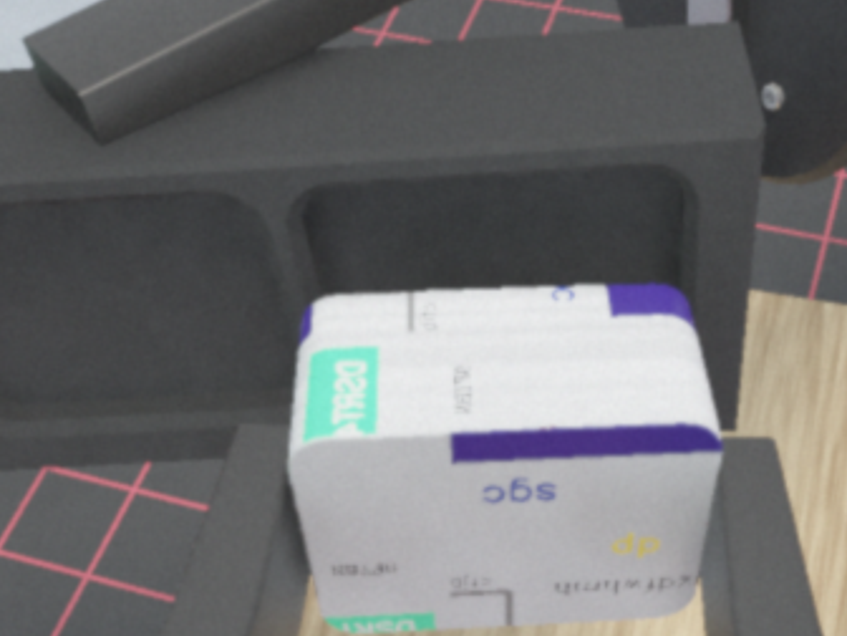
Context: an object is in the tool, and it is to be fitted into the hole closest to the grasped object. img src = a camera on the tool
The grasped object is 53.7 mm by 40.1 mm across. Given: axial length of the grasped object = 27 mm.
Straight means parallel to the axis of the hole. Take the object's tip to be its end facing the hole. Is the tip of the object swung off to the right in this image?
No.
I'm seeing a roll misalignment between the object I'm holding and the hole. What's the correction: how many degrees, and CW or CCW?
4° CCW
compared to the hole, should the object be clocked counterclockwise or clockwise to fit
counterclockwise
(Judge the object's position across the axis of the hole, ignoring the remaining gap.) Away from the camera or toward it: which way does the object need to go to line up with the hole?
toward
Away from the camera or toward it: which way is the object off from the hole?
away
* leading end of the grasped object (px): [499, 397]
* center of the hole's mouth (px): [501, 303]
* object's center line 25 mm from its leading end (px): [508, 525]
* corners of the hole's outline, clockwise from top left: [292, 197], [686, 173], [678, 393], [347, 411]
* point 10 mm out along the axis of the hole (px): [500, 347]
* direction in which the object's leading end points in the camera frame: [-0.07, -0.76, 0.65]
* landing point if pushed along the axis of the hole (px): [499, 341]
